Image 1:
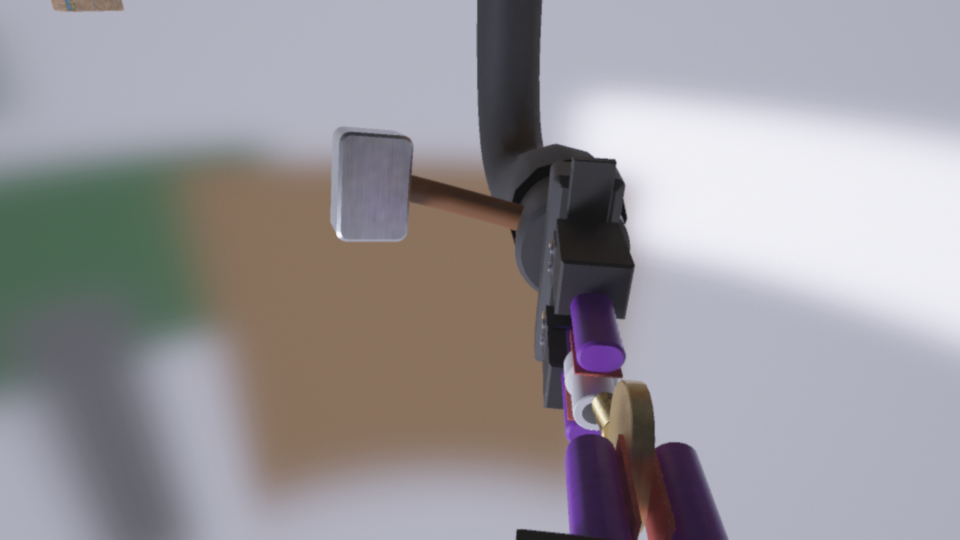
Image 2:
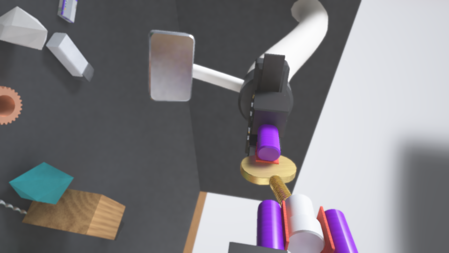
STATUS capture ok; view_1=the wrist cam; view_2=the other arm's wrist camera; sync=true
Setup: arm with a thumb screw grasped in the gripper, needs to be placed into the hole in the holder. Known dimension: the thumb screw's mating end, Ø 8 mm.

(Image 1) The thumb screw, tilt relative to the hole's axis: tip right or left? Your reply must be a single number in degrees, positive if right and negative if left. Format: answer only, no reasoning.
-5
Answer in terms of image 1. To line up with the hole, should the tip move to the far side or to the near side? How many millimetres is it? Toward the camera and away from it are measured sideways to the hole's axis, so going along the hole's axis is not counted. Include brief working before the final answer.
Image 1: tip at [605, 404], hole at [596, 413]
Image 2: tip at [287, 203], hole at [297, 203]
Let g be the gap along the axis, d the offset away from image 1's camera, and s the offset to the right in image 1
s ≈ 2.9 mm
In image 1 it looks -2.2 mm out along the axis: 0.65 g + 0.76 d - 0.01 s = -2.2
In image 2 it looks 0.7 mm out along the axis: 0.69 g - 0.4 d - 0.61 s = 0.7
Solving: g = 1.3 mm, d = -4.0 mm
=> 4.0 mm to the far side
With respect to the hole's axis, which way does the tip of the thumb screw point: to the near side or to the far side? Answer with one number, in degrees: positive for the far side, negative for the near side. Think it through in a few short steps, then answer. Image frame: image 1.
Tip at [605, 404]
30 mm back along its center line: [627, 454]
If it were straight, that would be at [620, 488]
The difference has a component of 28.6 px to the near side
At about 3.21 px/mm, that's 28.6 / 3.21 = 8.9 mm
Its back end leans asin(8.9 / 30) = 17° that way, so its tip points to the far side
=> 17
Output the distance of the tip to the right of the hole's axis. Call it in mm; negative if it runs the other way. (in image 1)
2.9
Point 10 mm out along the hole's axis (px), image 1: [600, 438]
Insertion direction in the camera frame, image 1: [0.09, -0.43, 0.90]
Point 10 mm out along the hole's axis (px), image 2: [295, 190]
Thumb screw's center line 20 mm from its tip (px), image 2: [273, 178]
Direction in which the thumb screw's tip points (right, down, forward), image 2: [0.18, 0.45, -0.88]
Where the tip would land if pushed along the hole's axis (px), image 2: [287, 205]
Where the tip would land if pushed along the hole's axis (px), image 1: [604, 401]
